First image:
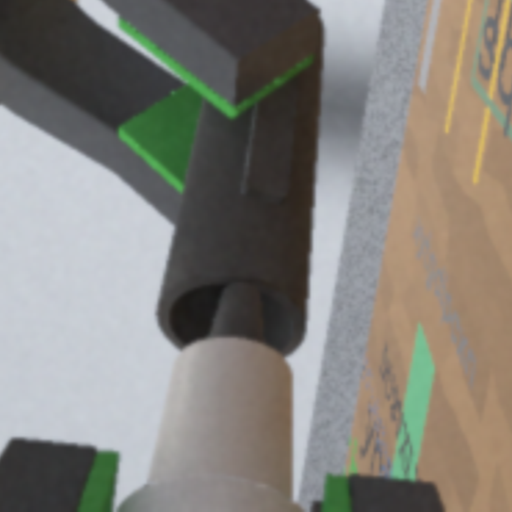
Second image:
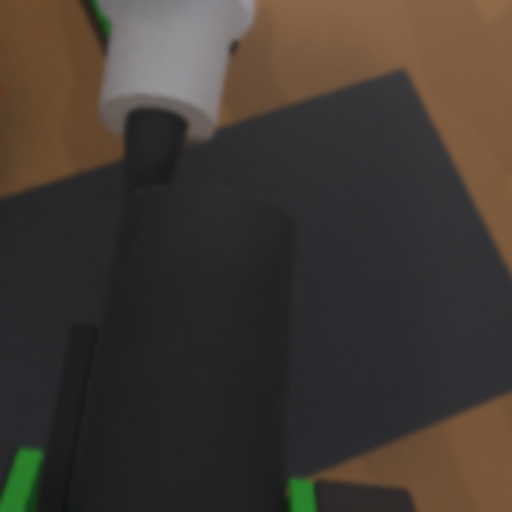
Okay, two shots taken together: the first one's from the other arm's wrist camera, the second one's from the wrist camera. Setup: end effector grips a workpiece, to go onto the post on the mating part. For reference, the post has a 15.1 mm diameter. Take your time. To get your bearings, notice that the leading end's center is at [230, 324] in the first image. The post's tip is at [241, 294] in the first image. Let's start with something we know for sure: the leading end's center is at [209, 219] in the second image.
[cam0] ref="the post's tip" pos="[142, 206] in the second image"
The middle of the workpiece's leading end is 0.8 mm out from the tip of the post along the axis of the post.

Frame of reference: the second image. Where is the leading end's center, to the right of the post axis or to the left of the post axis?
Right
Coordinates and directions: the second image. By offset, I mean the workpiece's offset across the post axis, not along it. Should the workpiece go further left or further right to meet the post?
left
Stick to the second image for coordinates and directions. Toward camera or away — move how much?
1.3 mm away from the camera.
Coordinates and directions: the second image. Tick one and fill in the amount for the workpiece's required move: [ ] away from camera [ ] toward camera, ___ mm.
Away from camera, 1.3 mm
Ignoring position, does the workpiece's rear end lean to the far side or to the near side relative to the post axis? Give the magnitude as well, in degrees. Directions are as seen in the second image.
1 degree to the far side
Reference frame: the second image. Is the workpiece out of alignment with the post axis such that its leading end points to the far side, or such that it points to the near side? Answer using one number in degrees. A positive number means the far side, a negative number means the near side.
-1
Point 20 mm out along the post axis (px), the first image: [256, 162]
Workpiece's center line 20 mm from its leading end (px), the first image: [249, 193]
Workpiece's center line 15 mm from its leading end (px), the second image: [190, 382]
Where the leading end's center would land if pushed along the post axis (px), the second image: [209, 211]
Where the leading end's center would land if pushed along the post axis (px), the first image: [230, 330]
